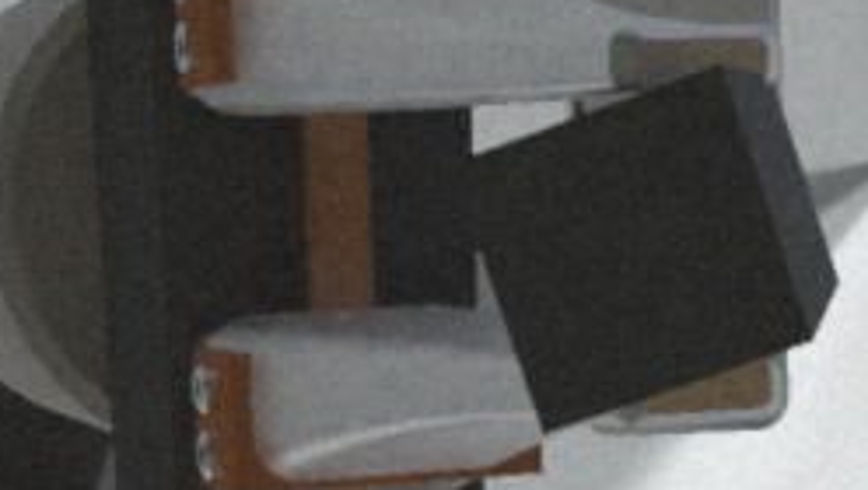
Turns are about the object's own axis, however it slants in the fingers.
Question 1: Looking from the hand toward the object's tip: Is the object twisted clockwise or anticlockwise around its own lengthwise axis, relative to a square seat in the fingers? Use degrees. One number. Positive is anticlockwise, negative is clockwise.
-18
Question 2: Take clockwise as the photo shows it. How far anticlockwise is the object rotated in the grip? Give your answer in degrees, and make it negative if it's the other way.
18
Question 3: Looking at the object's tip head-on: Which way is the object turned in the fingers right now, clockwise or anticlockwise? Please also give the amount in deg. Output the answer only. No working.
18° anticlockwise
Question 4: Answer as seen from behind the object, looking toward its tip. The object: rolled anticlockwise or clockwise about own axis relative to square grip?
clockwise
